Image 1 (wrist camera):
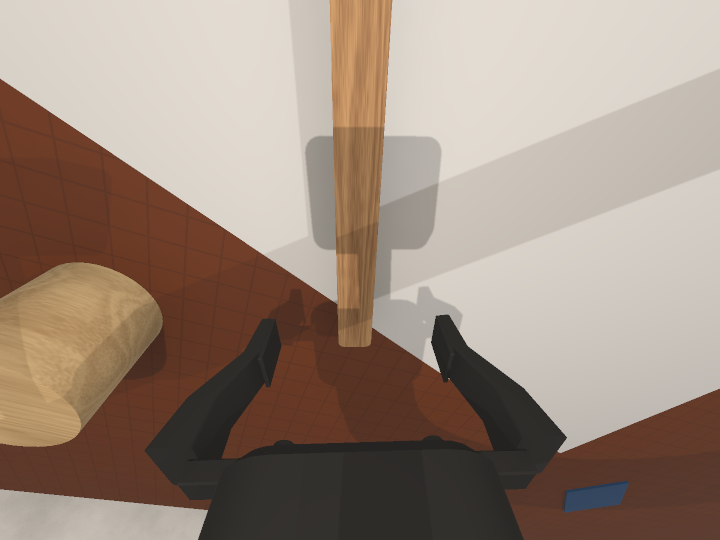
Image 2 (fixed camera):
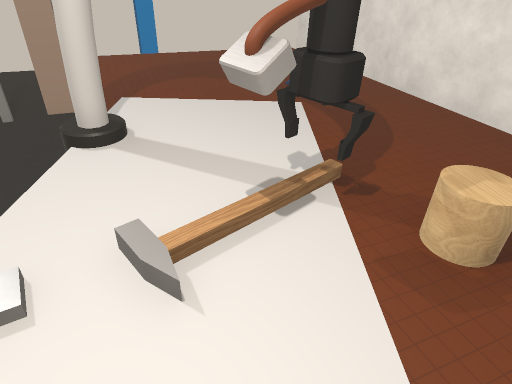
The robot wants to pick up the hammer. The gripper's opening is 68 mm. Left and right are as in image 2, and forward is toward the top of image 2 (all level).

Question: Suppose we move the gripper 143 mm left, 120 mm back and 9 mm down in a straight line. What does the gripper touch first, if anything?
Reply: Nothing
